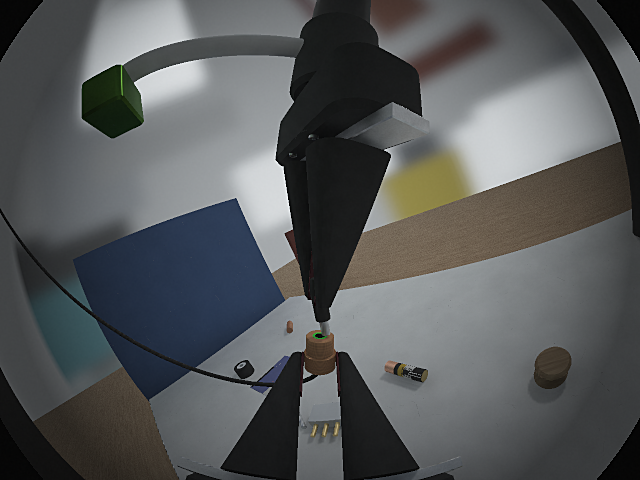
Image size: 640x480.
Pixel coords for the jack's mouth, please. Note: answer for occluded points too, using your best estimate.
x=319, y=335

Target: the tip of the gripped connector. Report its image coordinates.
x=326, y=334

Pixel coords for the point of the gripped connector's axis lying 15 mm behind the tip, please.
x=322, y=313

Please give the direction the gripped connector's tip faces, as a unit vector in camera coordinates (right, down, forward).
[0.18, 0.98, 0.08]

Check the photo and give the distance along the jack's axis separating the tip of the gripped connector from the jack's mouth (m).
0.0014 m

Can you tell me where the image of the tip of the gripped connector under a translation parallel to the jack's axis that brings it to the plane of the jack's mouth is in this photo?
x=326, y=336

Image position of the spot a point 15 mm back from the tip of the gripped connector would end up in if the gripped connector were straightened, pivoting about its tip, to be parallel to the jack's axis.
x=326, y=312

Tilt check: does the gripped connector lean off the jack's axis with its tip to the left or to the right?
Right

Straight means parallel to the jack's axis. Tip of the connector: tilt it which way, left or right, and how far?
10° to the left

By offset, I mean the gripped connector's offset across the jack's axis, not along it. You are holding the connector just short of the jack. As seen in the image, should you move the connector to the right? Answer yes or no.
No

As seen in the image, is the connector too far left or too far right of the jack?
Too far right

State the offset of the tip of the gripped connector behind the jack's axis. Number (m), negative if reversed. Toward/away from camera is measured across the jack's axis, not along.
-0.0012
